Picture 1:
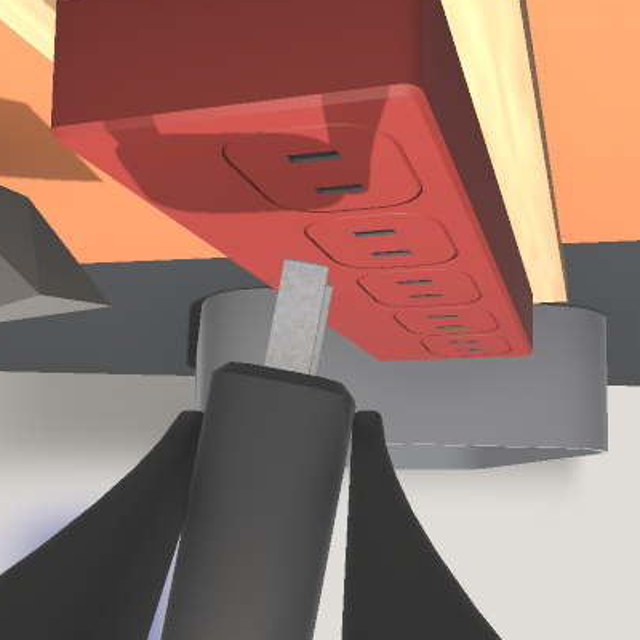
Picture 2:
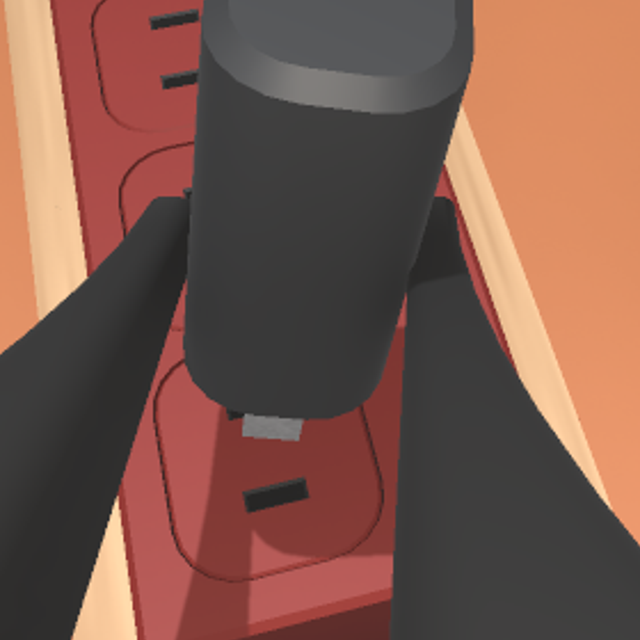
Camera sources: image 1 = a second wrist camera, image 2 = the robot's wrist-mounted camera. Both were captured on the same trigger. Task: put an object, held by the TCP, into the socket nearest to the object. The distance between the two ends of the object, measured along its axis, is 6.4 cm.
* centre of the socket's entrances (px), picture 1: [327, 174]
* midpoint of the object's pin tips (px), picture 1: [310, 272]
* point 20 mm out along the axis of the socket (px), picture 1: [325, 305]
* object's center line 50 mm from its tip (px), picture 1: [247, 603]
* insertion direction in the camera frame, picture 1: [0.01, -1.00, 0.09]
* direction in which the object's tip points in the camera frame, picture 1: [0.18, -0.98, 0.04]
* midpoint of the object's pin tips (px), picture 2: [274, 385]
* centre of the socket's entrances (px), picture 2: [266, 448]
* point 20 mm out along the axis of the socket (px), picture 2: [248, 369]
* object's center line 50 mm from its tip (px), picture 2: [325, 81]
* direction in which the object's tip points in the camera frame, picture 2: [-0.18, 0.61, 0.77]
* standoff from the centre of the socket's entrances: 0.015 m
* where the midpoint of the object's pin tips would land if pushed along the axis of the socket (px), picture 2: [285, 442]
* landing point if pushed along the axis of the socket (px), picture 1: [312, 176]
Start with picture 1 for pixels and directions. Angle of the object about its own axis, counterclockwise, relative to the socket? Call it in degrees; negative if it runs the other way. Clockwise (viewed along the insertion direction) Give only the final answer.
-15
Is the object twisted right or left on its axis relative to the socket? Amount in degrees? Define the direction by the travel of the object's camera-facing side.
right, 15 degrees
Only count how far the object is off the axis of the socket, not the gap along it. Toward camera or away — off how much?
1 mm away from the camera.
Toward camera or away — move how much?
1 mm toward the camera.
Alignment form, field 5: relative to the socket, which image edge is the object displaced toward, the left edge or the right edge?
Left edge
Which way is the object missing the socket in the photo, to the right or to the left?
It's missing it to the left.
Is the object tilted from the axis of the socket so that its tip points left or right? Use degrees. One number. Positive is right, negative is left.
10
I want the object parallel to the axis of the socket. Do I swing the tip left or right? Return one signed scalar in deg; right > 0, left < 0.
-10
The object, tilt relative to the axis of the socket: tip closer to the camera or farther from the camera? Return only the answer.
closer
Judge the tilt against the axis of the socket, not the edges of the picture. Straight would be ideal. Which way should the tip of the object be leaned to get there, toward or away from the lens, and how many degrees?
Away from the lens, 3°
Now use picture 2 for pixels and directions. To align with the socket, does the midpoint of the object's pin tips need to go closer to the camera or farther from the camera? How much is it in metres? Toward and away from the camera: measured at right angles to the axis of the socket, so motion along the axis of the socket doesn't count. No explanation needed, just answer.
0.000 m
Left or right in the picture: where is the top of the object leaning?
Right
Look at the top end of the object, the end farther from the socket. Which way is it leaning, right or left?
Right
